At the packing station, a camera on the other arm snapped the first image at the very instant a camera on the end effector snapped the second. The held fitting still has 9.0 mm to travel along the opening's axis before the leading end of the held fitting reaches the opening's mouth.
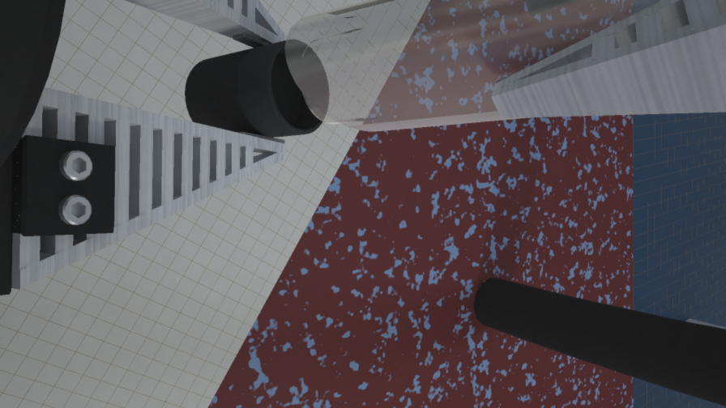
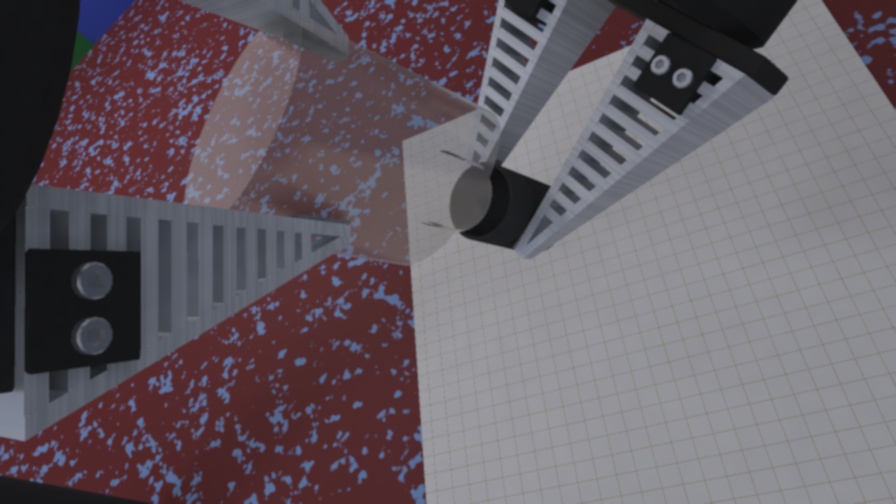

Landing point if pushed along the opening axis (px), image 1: (301, 85)
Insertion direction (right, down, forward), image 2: [0.64, 0.13, 0.76]
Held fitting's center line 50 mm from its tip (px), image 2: (349, 160)
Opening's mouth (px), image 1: (301, 87)
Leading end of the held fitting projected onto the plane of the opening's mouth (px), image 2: (480, 201)
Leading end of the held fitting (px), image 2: (463, 196)
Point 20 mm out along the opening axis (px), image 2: (441, 188)
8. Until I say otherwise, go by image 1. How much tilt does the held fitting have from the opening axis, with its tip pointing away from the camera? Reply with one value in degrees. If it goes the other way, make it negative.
0
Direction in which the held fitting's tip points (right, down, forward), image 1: [-0.83, 0.00, 0.56]
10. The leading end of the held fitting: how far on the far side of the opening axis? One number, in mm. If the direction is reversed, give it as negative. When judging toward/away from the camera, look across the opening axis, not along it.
0.2
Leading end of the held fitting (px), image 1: (326, 81)
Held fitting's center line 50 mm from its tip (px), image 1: (498, 53)
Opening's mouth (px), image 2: (479, 200)
